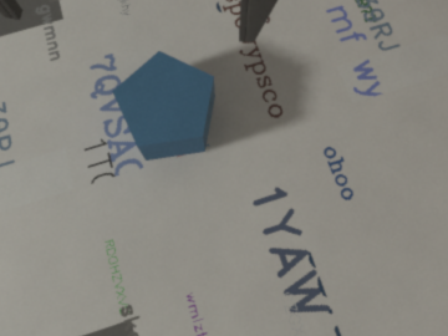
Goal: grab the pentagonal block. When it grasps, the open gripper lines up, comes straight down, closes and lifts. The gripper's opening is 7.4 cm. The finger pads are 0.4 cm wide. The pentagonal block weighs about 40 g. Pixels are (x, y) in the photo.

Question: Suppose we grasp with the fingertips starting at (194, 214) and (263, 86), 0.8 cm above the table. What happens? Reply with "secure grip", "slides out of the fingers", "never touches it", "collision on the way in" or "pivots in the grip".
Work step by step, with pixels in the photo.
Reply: Way in: clear.
Between the pads: nothing. They close 0.9 cm to the side of it.
Answer: never touches it
